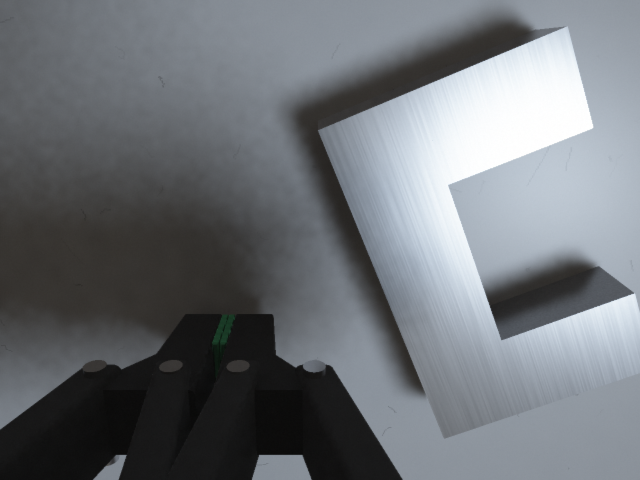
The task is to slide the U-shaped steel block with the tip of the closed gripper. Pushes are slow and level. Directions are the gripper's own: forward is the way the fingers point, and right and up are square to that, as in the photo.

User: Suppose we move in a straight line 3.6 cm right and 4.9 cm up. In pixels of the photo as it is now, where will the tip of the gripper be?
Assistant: (380, 149)

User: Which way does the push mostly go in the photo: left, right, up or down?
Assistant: up

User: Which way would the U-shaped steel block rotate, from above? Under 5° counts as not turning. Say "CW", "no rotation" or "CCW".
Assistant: CW

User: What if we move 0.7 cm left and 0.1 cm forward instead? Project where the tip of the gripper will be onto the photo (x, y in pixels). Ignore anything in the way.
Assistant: (204, 338)

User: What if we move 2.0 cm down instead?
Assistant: (233, 406)

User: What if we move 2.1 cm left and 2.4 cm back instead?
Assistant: (112, 397)

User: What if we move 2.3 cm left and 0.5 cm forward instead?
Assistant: (147, 331)
